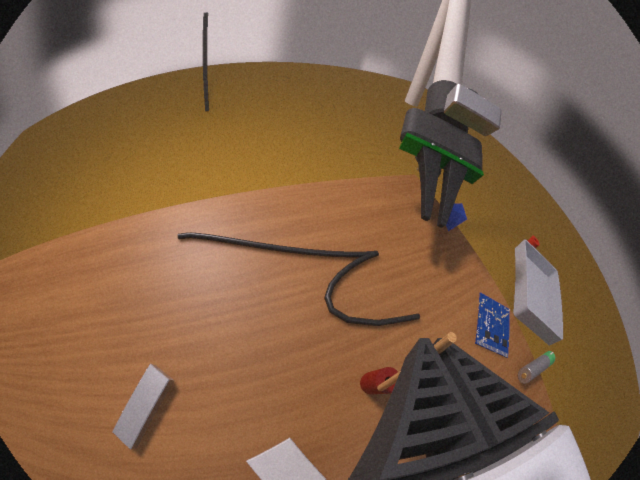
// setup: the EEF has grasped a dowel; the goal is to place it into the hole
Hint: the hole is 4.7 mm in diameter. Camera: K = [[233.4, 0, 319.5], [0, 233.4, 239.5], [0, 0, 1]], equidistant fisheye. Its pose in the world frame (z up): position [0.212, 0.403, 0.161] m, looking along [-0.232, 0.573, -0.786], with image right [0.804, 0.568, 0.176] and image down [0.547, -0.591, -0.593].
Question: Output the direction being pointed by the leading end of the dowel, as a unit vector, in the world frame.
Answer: [0.12, -0.16, -0.98]
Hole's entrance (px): (388, 380)
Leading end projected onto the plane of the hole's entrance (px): (380, 387)
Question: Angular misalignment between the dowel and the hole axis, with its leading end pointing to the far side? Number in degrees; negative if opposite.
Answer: 0
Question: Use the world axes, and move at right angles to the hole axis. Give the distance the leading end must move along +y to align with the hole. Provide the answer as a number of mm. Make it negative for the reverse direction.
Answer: 6.7
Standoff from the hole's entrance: 0.6 mm
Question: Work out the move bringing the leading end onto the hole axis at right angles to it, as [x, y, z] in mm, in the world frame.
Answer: [2.1, 6.7, 0.0]
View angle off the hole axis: 26°
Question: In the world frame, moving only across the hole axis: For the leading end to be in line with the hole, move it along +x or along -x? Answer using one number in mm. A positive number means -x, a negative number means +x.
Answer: -2.1
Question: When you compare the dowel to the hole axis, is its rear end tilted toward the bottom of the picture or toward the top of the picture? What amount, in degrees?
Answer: 12° up
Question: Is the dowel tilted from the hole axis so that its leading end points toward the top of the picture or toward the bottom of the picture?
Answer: Down
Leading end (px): (380, 387)
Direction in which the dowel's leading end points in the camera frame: [-0.17, 0.74, 0.65]
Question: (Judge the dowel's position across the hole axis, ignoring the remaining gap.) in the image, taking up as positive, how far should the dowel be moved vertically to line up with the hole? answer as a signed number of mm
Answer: +4.1 mm
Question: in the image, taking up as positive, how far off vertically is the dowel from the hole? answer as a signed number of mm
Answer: -4.1 mm
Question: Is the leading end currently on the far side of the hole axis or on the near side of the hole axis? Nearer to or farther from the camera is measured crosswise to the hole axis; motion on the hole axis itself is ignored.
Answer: Near side
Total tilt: 12°
